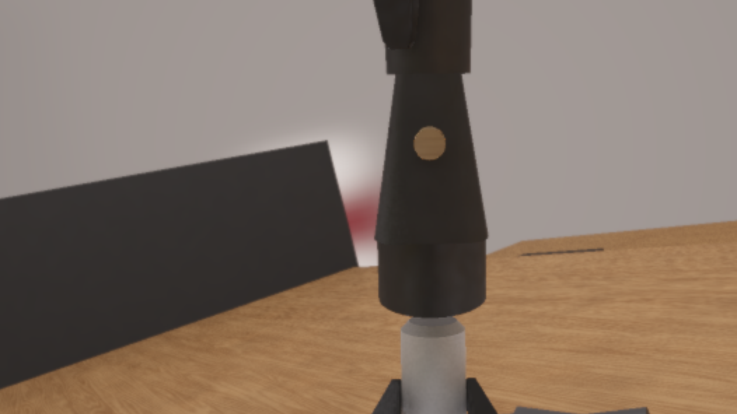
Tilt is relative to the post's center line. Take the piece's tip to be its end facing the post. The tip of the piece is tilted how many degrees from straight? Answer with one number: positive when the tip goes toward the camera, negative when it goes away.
-9°
